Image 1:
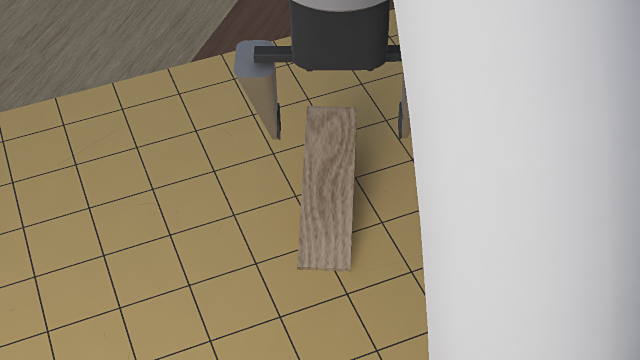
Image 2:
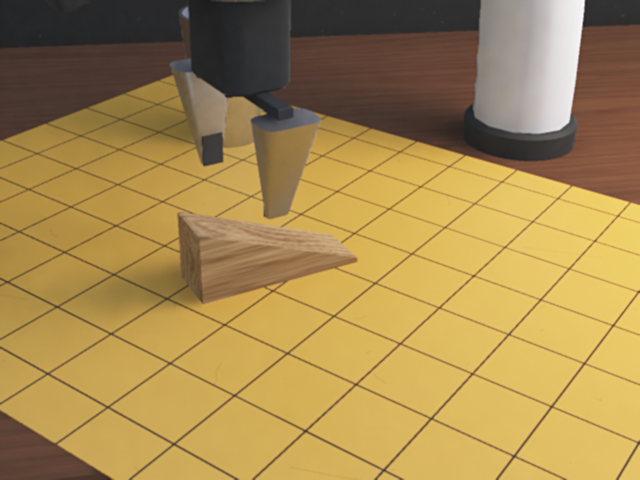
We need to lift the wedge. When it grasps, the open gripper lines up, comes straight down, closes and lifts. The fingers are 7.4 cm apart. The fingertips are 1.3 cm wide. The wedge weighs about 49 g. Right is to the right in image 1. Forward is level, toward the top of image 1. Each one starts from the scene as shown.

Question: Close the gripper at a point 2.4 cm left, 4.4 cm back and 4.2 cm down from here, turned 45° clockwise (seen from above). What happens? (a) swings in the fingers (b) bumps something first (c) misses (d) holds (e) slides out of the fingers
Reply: e

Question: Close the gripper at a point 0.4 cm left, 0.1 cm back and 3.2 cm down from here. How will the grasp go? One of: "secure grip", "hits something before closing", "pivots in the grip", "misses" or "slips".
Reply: secure grip

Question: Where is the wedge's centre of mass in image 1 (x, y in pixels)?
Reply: [329, 176]

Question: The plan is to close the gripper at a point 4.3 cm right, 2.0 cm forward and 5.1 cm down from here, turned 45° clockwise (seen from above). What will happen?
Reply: A finger catches its edge, and pushes it aside.

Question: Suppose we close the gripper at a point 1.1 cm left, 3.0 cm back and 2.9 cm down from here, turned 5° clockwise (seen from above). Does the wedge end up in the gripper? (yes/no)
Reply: no

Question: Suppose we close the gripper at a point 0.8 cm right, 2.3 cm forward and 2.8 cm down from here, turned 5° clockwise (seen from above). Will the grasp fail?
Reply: No
